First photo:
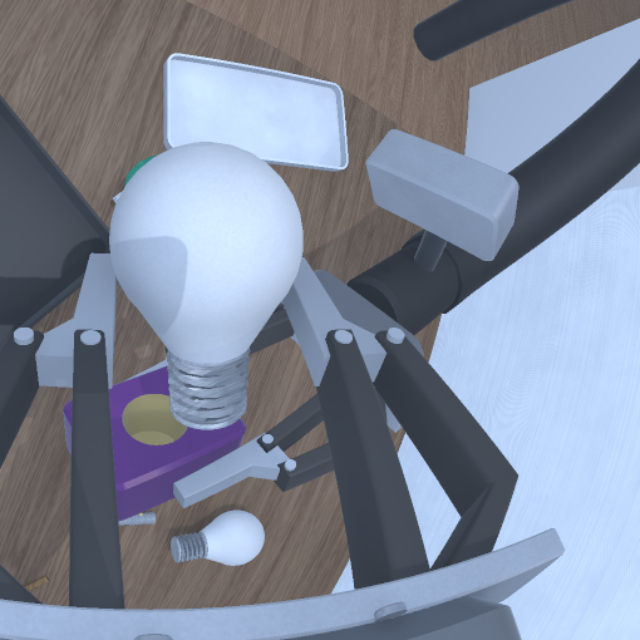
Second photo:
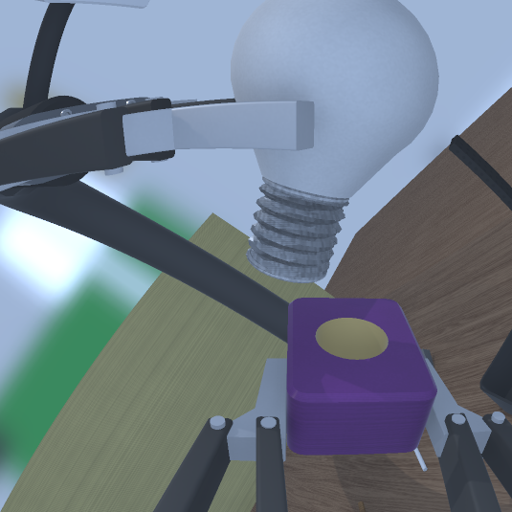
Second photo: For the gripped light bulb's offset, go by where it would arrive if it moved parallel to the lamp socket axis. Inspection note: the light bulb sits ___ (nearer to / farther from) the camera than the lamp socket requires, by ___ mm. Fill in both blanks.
Nearer to, 6 mm
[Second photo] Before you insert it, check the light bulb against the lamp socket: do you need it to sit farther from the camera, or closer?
Farther
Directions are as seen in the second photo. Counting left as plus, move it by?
-23 mm
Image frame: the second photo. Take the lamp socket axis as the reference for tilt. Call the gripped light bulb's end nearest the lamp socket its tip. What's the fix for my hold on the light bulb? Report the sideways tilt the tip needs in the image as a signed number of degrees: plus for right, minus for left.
13.5°
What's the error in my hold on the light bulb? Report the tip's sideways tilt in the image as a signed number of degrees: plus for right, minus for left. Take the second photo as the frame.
-13.5°
